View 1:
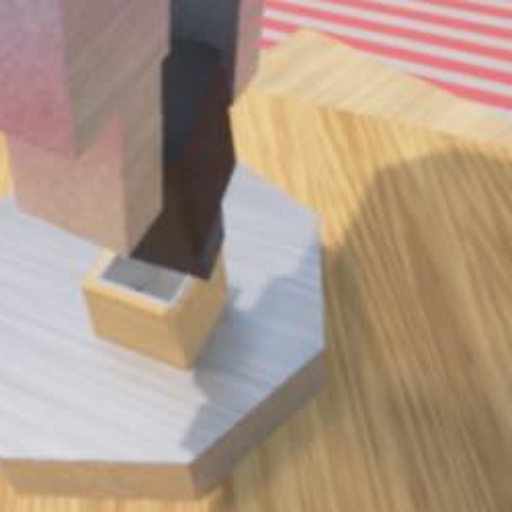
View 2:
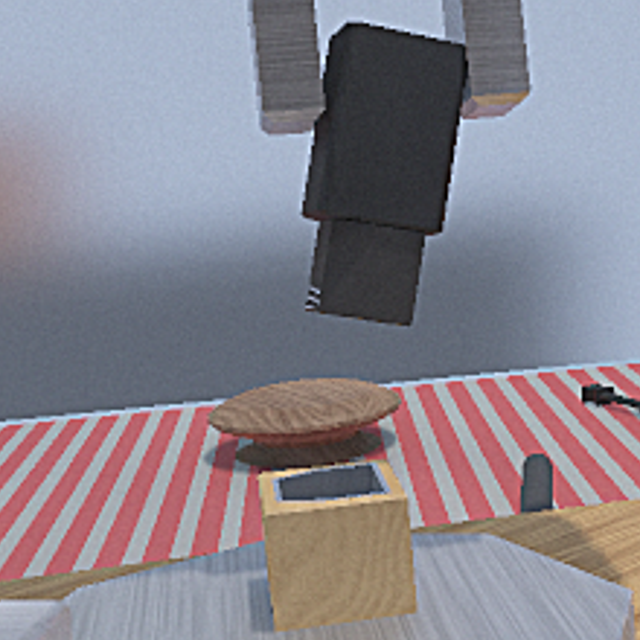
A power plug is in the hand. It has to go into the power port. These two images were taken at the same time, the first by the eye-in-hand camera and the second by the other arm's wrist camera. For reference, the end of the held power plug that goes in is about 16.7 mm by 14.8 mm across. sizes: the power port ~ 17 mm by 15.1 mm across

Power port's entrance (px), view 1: (151, 264)
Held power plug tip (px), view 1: (179, 233)
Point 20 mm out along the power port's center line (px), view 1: (137, 197)
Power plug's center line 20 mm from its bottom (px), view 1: (164, 179)
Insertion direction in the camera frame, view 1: [0.13, 0.78, 0.62]
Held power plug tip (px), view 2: (355, 318)
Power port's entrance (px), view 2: (329, 483)
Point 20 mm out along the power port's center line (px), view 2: (317, 356)
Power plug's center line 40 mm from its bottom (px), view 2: (393, 77)
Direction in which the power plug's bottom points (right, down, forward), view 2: [-0.15, 0.99, -0.04]
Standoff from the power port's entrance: 23 mm
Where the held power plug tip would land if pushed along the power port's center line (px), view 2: (367, 456)
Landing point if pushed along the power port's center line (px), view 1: (193, 312)
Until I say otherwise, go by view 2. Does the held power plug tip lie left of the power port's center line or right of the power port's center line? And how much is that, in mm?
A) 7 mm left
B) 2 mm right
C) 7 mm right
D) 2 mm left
C
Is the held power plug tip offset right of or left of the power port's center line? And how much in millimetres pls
Right, 7 mm
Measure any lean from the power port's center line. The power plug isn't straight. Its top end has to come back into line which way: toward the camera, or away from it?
toward
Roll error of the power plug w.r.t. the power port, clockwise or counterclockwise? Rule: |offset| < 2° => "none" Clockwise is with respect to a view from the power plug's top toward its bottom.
Counterclockwise
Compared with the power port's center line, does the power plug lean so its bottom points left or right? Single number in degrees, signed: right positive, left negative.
-14
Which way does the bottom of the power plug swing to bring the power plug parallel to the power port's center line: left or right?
Right
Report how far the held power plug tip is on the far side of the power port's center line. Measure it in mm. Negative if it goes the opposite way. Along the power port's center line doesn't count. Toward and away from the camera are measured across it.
15
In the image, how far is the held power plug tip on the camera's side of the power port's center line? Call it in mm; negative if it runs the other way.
-15
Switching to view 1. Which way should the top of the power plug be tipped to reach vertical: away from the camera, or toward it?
away
